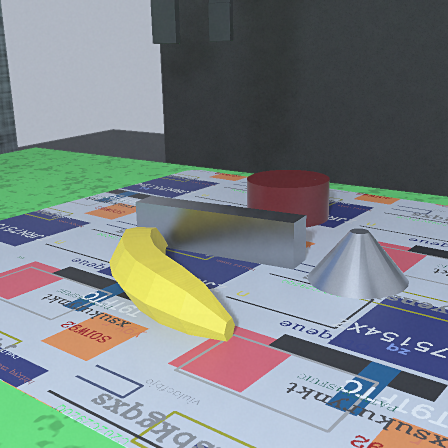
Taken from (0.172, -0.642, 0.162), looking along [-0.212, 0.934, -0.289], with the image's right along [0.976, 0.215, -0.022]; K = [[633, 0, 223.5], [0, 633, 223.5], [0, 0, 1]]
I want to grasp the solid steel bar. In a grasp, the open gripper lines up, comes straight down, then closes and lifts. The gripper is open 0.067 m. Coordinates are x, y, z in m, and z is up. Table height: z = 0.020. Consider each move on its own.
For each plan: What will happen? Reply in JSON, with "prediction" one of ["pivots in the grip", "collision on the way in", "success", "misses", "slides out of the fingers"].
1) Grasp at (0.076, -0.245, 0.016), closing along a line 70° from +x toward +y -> {"prediction": "collision on the way in"}
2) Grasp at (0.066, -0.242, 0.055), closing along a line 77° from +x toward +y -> {"prediction": "misses"}
